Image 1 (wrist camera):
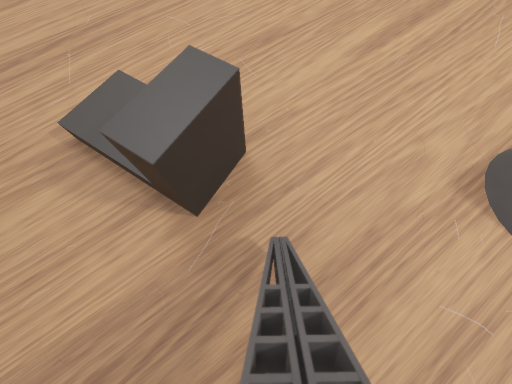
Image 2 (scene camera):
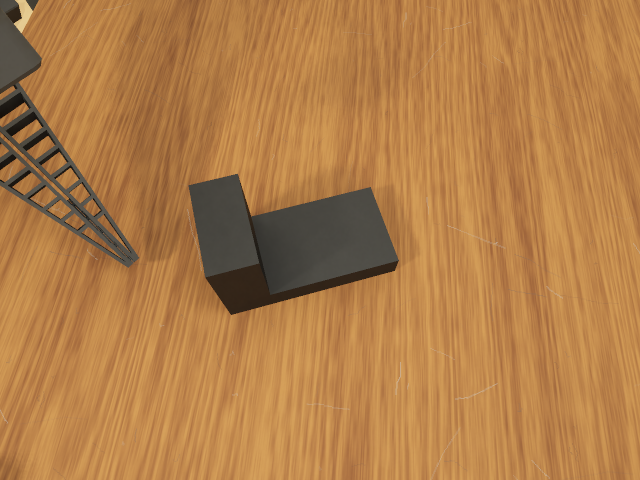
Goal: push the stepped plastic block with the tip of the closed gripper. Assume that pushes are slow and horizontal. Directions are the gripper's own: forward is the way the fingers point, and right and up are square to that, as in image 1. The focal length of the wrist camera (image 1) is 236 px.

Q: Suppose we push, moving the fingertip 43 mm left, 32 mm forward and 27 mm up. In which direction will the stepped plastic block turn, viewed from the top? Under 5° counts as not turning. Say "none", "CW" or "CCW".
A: none
